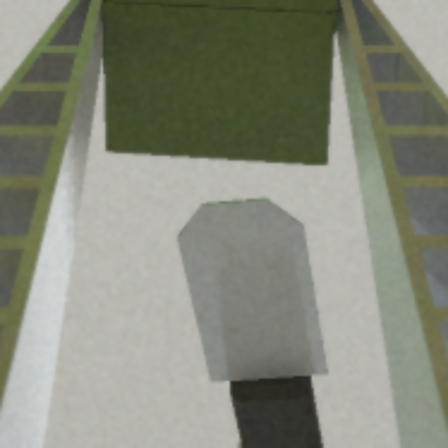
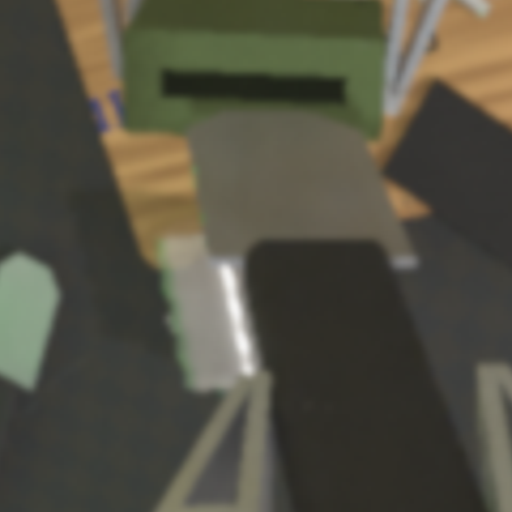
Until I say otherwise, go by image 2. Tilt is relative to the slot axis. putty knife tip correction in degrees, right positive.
9

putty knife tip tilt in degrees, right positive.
-9

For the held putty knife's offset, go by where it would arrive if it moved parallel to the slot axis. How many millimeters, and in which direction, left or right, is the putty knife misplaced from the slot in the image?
3.2 mm, right

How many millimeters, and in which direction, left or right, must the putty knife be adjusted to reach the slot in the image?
3.2 mm, left

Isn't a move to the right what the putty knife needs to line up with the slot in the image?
No

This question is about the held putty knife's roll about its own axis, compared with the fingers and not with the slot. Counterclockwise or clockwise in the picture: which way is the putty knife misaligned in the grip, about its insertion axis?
clockwise

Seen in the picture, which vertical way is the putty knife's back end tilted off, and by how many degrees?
Down, 7°

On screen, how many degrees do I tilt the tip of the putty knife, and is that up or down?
7°, down

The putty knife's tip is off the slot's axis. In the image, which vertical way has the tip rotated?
Up
